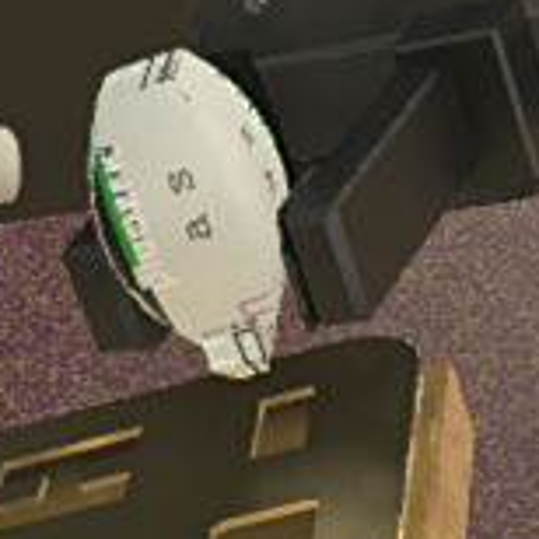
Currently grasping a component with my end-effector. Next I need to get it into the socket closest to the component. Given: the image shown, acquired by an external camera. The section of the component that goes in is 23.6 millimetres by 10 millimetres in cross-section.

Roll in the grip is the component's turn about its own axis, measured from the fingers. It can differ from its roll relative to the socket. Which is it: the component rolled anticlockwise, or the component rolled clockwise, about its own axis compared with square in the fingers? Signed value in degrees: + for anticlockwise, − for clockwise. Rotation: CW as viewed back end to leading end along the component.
17

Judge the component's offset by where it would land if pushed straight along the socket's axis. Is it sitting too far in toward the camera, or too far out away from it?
Too far in toward the camera

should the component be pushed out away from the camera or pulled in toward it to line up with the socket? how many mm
pushed out away from the camera, 4 mm

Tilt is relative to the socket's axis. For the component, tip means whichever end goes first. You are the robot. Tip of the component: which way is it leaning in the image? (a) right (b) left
a

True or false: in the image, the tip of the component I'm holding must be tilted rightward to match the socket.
False

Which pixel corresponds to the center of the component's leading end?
(257, 359)

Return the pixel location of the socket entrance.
(282, 422)

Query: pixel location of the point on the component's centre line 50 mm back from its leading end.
(154, 108)

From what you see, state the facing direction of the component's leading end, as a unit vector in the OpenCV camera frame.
[0.38, 0.81, 0.45]

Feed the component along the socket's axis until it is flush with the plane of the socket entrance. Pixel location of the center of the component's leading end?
(283, 431)
